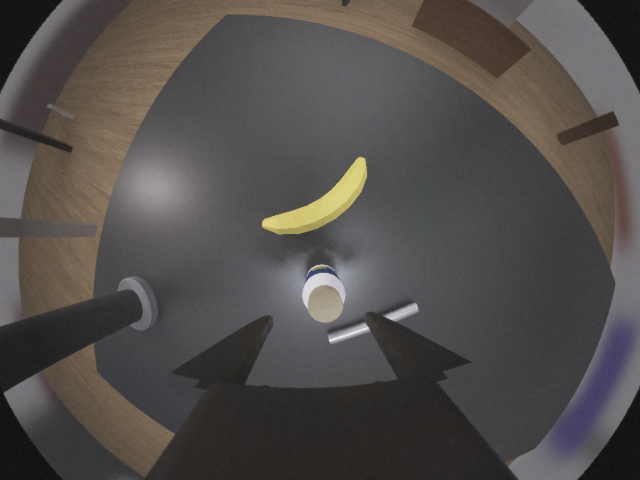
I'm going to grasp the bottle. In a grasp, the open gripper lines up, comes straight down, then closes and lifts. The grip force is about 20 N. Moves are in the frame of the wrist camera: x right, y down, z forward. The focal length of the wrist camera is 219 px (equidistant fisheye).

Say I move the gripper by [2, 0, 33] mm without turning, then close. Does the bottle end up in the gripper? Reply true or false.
true

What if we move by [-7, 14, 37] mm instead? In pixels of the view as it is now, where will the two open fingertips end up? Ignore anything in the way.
[274, 320] and [347, 318]

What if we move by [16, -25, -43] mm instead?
[286, 305] and [415, 297]

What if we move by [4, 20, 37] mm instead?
[287, 327] and [359, 324]

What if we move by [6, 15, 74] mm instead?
[294, 309] and [355, 306]
